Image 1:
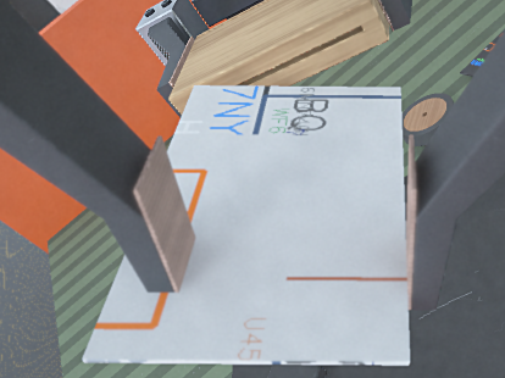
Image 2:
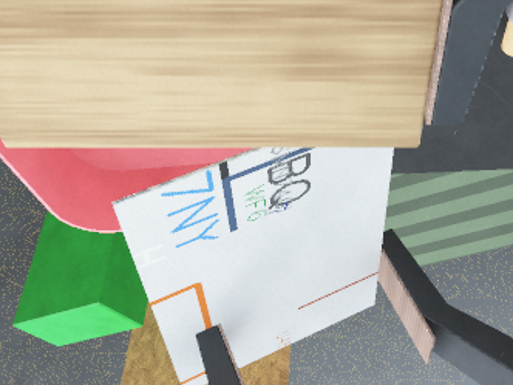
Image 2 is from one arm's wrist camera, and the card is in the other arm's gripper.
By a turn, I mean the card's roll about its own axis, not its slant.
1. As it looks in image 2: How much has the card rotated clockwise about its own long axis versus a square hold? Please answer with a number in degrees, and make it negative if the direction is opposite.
-0.8
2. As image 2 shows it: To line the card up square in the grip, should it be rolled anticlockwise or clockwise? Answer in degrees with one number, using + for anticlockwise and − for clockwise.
-0.8
